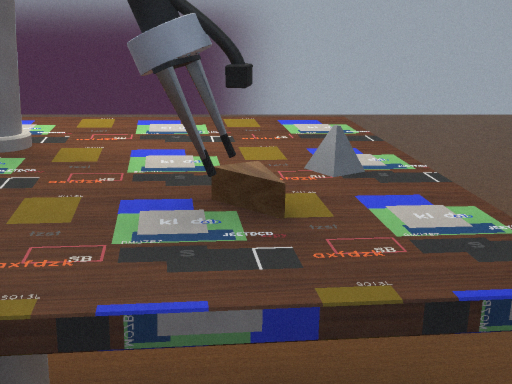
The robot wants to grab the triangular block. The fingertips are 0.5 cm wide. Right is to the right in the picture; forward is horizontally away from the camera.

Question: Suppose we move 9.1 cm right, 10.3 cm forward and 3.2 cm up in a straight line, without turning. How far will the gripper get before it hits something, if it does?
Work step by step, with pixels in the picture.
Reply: Path of the gripper's tip: (223, 165) to (301, 122)
Height above the table: 3.8 cm to 7.0 cm
Nothing is in the way.
Answer: All the way
